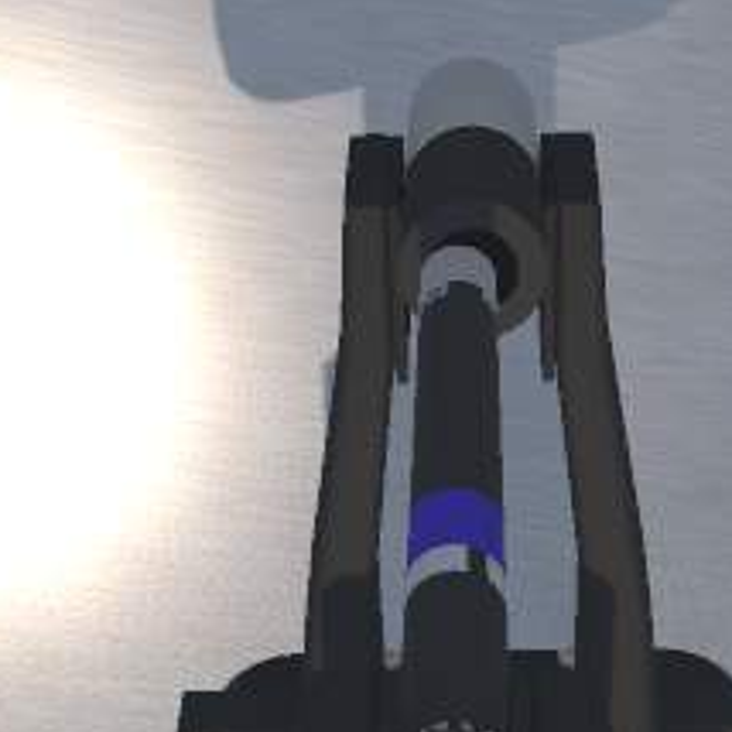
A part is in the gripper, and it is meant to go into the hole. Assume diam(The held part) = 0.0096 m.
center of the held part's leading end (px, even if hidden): x=458, y=277
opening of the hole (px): x=472, y=271
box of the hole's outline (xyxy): [426, 228, 518, 313]
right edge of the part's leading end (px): x=488, y=277
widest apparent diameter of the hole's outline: 92 px
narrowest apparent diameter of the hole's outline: 86 px
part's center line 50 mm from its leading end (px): x=456, y=473
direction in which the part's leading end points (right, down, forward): [-0.01, -0.56, 0.83]
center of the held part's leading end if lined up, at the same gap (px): x=472, y=277
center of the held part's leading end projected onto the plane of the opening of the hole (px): x=458, y=271
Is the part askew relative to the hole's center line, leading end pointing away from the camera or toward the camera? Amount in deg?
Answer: 0°
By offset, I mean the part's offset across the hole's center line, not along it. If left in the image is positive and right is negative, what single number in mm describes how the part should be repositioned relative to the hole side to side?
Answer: -2 mm
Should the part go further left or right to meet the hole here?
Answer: right
